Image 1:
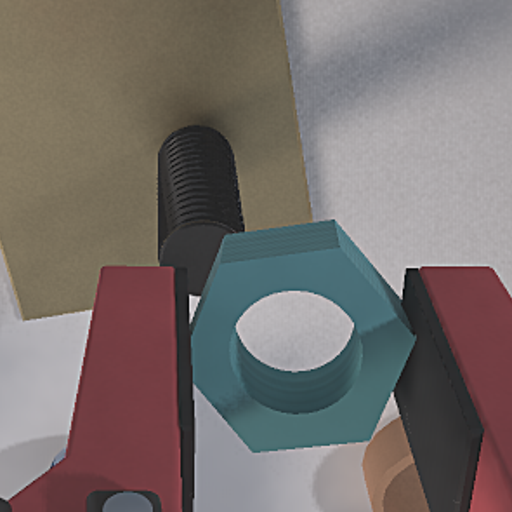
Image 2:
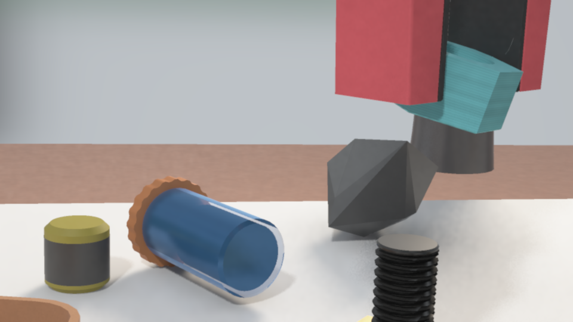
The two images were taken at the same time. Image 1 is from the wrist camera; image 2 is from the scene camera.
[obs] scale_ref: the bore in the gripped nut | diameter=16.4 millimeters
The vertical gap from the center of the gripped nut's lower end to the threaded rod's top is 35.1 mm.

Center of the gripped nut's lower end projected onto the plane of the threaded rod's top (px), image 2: (425, 263)
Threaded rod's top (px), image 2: (407, 242)
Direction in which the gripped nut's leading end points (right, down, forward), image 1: [0.16, -0.22, 0.96]
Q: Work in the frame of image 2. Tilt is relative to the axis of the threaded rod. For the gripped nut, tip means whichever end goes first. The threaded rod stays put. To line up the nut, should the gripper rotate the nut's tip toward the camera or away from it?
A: Rotate the tip 3° toward the camera.
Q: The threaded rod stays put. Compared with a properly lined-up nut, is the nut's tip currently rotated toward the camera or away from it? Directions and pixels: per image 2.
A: The tip is rotated 3° away from the camera.
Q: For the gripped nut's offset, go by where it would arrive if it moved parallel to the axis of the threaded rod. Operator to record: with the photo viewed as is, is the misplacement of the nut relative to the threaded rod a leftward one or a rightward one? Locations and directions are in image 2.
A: Rightward
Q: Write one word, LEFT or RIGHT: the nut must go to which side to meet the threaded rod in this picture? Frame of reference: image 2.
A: LEFT
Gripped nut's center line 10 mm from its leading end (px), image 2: (452, 66)
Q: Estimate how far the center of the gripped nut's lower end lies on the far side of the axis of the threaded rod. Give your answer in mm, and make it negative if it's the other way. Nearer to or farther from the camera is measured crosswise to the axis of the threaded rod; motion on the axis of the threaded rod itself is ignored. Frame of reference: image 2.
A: -16.4
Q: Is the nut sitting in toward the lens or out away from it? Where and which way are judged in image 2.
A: in
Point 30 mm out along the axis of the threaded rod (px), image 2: (415, 120)
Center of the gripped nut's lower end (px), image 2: (436, 109)
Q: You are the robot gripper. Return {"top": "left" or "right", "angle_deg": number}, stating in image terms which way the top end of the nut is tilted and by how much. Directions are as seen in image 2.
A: {"top": "right", "angle_deg": 16}
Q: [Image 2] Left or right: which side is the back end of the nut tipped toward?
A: Right
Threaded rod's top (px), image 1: (203, 261)
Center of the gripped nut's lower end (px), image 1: (293, 315)
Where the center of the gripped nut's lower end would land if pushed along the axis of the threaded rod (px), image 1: (269, 194)
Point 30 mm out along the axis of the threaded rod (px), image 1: (211, 368)
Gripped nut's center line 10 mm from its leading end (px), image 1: (294, 342)
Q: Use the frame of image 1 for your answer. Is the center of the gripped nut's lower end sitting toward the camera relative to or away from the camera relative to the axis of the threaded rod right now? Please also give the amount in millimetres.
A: Toward, 11.4 mm
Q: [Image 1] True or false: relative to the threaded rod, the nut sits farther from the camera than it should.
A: False
